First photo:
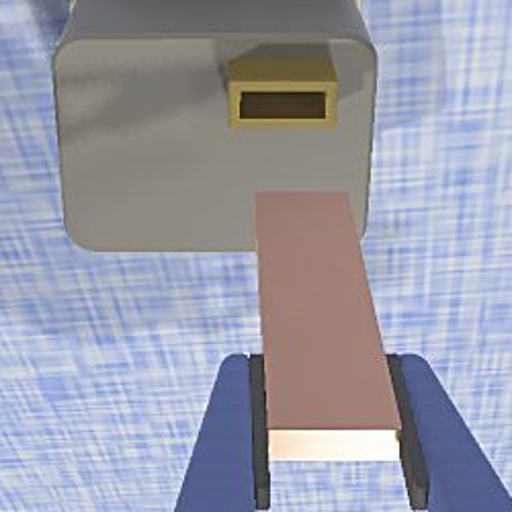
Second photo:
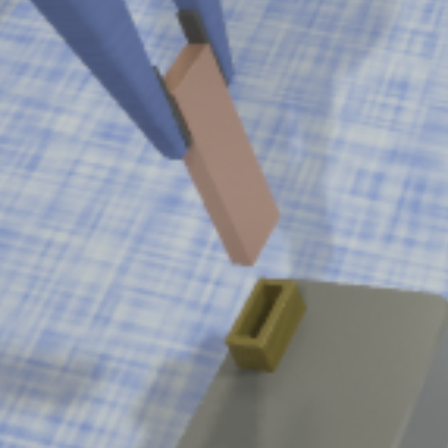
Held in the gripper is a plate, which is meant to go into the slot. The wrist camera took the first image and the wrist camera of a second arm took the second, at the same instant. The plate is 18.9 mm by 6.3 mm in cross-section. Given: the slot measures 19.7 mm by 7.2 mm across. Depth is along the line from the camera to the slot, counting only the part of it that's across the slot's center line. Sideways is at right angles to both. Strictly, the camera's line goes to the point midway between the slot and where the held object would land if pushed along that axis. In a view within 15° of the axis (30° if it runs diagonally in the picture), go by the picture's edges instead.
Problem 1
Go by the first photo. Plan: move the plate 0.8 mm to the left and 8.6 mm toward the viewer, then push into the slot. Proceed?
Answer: Yes. It's already straight, so go ahead.
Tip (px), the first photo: [300, 204]
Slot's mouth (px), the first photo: [282, 104]
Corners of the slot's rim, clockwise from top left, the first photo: [240, 91], [326, 90], [325, 118], [240, 118]
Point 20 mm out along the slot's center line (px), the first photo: [289, 149]
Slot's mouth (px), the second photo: [260, 310]
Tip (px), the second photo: [257, 240]
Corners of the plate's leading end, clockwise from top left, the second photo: [261, 214], [281, 216], [253, 267], [232, 265]
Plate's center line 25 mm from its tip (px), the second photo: [226, 172]
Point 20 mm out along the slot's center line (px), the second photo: [236, 262]
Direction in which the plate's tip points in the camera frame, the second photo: [0.25, 0.70, 0.67]
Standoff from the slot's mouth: 27.7 mm
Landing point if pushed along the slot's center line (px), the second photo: [288, 308]
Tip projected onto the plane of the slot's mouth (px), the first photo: [290, 136]
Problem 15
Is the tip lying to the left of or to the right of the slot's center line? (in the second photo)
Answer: Right
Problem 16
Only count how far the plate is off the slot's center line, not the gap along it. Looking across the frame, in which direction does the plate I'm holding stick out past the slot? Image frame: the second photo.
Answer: To the right.
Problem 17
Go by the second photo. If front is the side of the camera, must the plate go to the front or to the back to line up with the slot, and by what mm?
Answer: To the back, 4.1 mm.
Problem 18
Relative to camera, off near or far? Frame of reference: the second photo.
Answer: Near
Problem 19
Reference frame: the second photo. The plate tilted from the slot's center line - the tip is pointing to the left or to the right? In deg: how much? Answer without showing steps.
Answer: 0.4° left
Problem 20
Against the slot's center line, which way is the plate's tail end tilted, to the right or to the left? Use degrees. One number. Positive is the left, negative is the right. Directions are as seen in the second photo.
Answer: -0.4
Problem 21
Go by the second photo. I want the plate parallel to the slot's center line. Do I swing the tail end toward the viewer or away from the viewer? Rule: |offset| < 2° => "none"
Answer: none
